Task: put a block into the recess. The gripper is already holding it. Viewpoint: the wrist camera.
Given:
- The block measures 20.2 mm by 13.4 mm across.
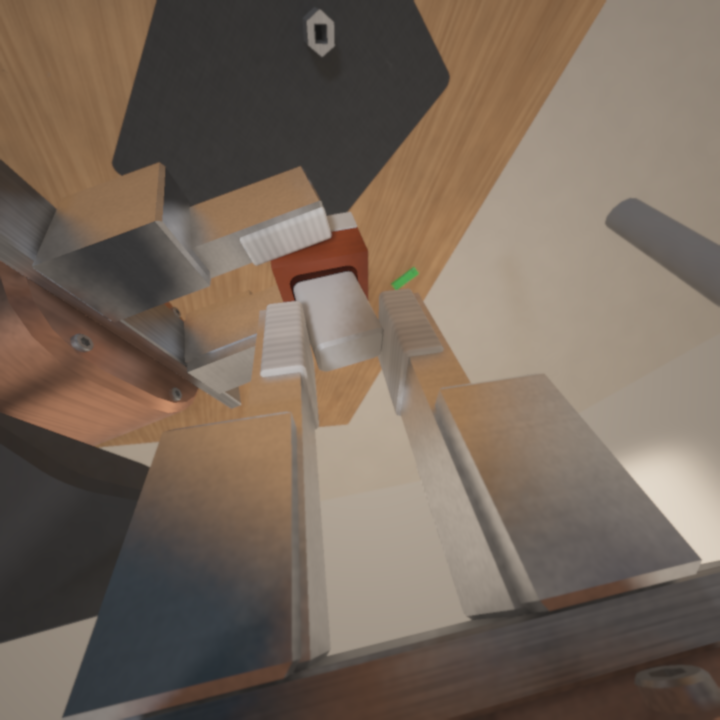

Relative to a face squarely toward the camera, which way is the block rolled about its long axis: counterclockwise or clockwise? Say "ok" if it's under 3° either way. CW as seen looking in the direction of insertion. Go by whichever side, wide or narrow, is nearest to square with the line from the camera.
Clockwise
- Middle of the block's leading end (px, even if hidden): [325, 291]
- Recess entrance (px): [325, 289]
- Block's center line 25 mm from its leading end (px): [349, 347]
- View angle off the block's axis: 42°
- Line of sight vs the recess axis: 41°
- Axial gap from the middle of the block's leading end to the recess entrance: 1.0 mm
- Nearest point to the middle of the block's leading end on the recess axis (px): [326, 291]
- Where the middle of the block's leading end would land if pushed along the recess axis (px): [324, 289]
